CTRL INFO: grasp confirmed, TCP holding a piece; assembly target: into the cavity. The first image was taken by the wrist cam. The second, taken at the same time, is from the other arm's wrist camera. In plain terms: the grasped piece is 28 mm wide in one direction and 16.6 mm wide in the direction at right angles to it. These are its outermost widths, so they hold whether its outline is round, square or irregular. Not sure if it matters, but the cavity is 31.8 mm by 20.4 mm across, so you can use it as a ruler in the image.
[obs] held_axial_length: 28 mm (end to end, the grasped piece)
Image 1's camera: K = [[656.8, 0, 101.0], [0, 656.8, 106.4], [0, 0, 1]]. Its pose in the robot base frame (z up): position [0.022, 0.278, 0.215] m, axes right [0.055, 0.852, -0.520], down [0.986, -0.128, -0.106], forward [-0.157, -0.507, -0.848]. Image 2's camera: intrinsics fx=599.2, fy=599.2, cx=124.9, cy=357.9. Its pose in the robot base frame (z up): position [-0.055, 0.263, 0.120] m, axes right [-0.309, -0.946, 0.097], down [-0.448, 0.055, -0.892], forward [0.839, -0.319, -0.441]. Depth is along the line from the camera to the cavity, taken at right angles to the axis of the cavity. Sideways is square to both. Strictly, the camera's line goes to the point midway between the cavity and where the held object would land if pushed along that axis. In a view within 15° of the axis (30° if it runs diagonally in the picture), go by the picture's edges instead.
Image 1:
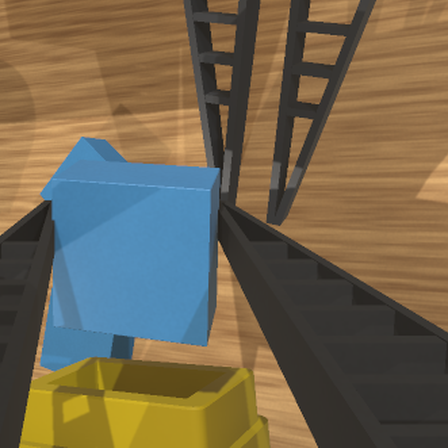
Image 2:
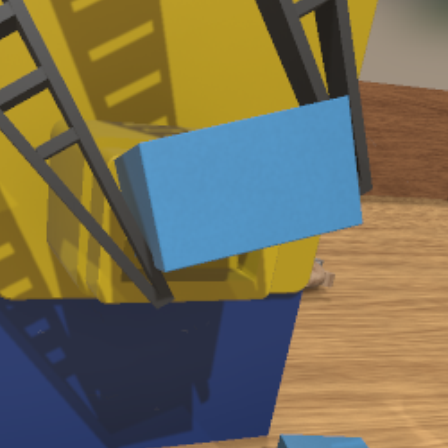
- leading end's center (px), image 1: [137, 316]
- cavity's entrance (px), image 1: [136, 377]
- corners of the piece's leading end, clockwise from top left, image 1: [80, 290], [216, 306], [207, 347], [53, 327]
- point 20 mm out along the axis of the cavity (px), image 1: [130, 279]
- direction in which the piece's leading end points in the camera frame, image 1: [0.00, 0.99, 0.14]
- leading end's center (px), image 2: [201, 191]
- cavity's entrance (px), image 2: [197, 234]
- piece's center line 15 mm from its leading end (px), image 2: [226, 188]
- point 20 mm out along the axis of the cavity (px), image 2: [242, 265]
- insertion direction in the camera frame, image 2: [-0.31, -0.45, 0.84]
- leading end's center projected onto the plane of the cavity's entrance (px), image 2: [171, 175]
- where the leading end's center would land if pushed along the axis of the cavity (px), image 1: [142, 396]
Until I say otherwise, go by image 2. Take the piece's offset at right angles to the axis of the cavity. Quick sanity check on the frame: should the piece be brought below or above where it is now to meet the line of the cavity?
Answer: Below
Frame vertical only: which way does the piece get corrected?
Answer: Toward the bottom
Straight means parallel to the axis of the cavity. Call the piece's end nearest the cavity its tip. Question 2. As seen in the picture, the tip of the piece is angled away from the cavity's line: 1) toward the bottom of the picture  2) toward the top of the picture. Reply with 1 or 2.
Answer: 1
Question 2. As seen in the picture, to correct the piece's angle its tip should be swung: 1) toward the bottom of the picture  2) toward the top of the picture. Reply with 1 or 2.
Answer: 2
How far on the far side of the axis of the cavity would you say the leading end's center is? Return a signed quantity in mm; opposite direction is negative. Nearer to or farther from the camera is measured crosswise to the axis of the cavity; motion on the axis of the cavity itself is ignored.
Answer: -12.0
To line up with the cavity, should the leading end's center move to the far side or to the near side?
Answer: far side
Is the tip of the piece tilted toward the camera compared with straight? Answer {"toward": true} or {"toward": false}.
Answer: {"toward": false}
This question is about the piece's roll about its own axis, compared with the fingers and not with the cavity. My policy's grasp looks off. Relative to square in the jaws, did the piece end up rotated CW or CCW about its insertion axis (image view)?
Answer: CW
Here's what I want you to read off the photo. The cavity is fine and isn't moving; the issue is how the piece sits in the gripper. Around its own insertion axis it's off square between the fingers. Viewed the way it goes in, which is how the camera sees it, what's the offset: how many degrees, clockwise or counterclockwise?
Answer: 15 degrees clockwise
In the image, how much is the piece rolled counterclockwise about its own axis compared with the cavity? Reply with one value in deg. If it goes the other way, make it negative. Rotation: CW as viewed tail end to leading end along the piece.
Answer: 15
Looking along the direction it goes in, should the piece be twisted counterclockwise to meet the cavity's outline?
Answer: No.
